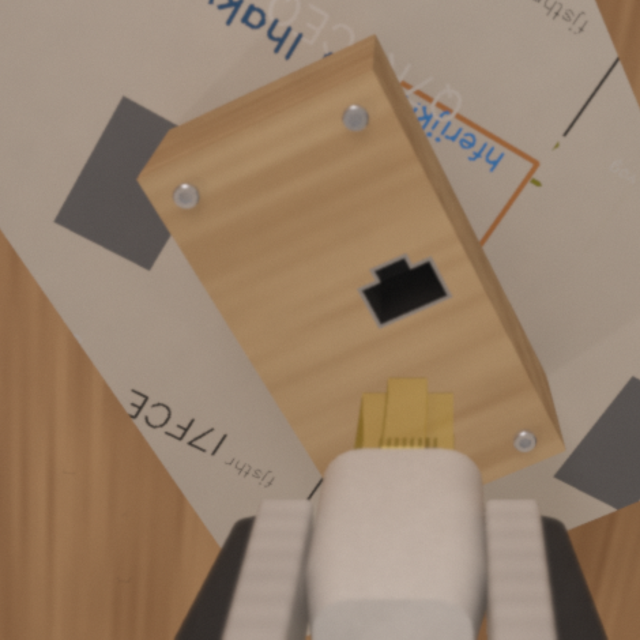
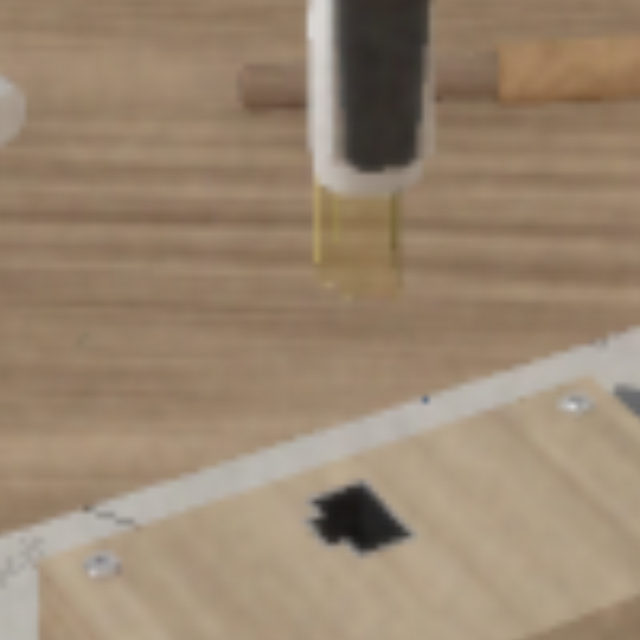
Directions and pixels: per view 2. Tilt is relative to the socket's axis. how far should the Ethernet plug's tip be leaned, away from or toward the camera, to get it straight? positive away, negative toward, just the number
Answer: -3°

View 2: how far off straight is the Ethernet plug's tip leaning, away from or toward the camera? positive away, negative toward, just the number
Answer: +3°

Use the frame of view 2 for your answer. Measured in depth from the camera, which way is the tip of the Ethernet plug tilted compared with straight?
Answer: Away from the camera

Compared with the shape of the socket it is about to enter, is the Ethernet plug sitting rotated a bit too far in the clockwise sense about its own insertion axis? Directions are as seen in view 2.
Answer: Yes
